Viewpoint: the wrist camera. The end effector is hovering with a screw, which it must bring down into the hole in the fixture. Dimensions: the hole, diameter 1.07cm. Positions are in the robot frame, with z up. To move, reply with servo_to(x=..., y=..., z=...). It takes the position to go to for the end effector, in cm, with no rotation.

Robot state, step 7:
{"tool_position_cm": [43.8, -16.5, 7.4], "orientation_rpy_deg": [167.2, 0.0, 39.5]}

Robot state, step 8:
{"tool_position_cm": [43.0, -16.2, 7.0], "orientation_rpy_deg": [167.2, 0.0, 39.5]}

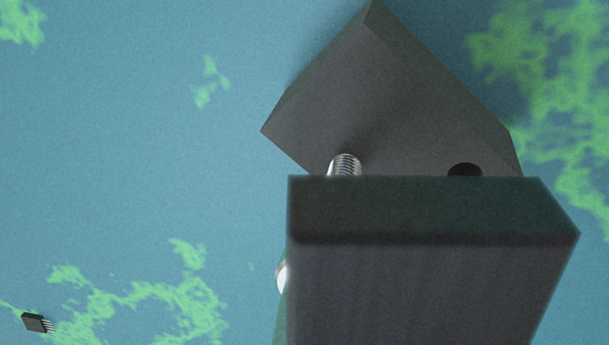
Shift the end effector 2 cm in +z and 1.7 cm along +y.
servo_to(x=43.0, y=-14.5, z=9.0)
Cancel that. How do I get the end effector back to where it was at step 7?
servo_to(x=43.8, y=-16.5, z=7.4)
